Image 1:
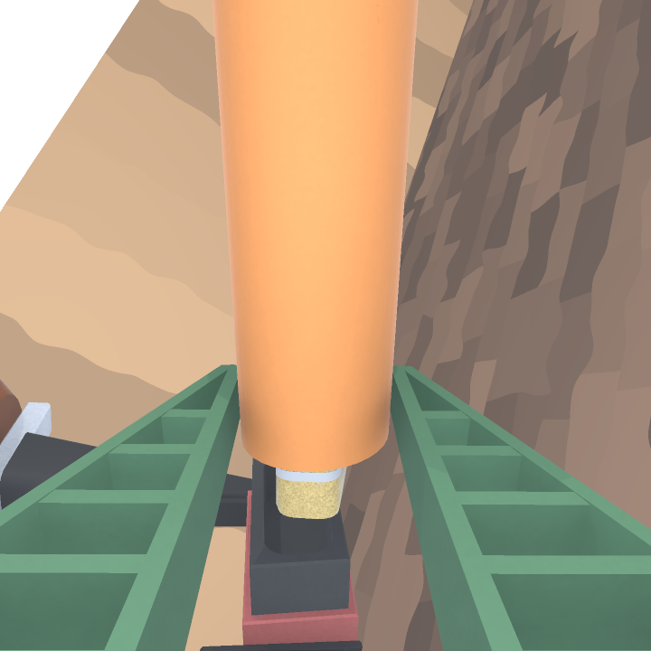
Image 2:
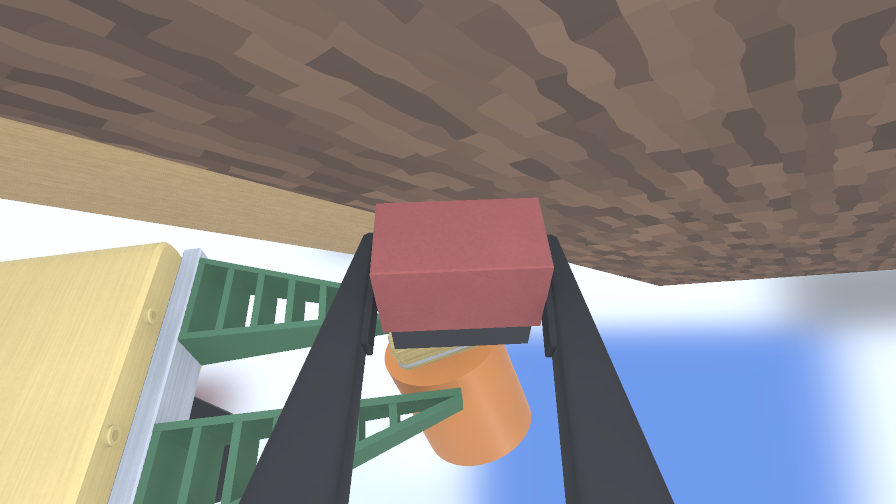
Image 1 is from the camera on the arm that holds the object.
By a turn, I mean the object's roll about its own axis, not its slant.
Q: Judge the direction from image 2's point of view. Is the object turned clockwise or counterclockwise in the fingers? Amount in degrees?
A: Counterclockwise, 7°
